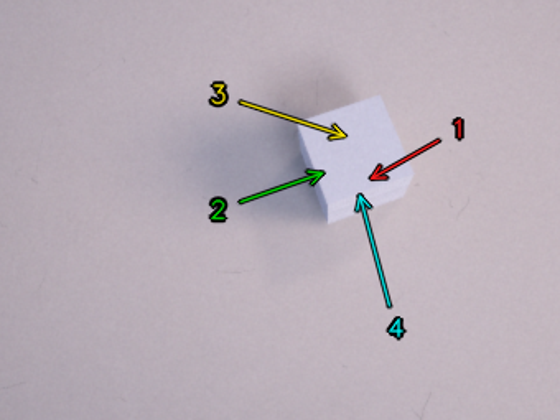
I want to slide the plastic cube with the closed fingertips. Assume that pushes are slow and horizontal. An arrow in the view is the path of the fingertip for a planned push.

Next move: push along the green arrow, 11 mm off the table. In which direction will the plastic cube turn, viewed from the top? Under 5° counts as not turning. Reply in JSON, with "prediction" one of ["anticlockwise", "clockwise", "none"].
{"prediction": "none"}

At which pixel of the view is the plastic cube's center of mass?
(352, 161)

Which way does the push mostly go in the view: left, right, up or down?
right

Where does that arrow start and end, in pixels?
From (240, 202) to (322, 173)
